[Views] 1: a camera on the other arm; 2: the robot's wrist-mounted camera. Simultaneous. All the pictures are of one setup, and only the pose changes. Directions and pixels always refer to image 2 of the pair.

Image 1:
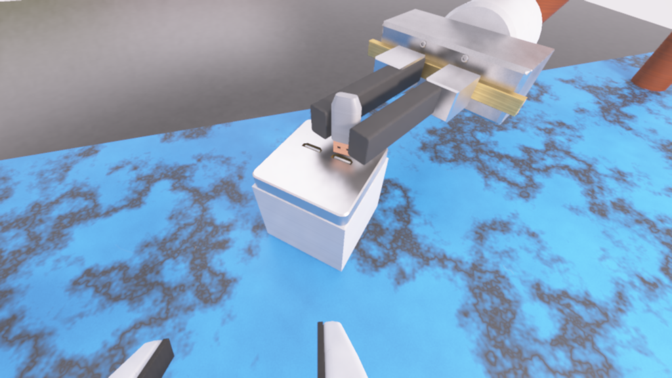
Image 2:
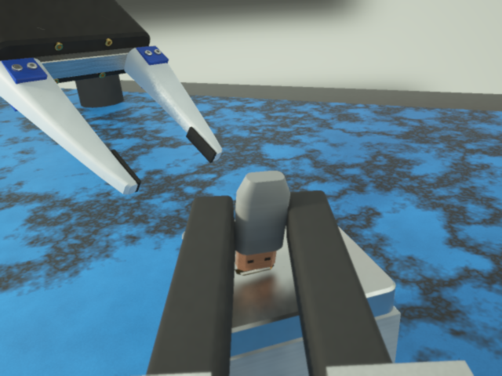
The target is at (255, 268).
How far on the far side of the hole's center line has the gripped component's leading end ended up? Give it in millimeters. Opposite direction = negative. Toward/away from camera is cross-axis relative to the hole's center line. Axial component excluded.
-2.4
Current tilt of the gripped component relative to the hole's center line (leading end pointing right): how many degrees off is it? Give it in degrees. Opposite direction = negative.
-7
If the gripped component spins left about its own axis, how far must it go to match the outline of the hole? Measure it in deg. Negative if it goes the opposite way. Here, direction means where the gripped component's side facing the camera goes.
1
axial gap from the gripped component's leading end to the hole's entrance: 3.2 mm

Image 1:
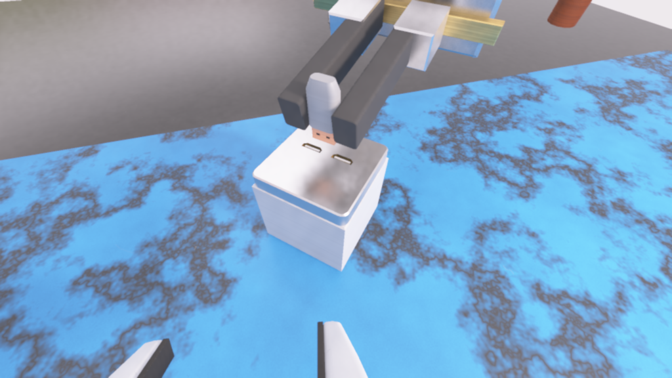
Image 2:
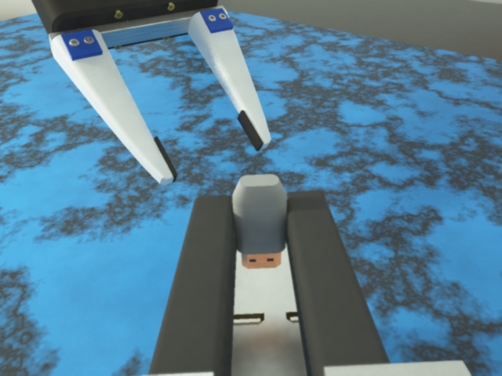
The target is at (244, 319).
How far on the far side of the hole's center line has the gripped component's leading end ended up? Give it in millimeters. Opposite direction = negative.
8.9
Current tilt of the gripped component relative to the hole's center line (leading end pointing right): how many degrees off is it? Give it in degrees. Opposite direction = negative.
-1
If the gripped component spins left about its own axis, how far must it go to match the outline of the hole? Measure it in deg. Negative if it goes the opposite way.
0
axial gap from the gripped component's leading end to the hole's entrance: 19.0 mm
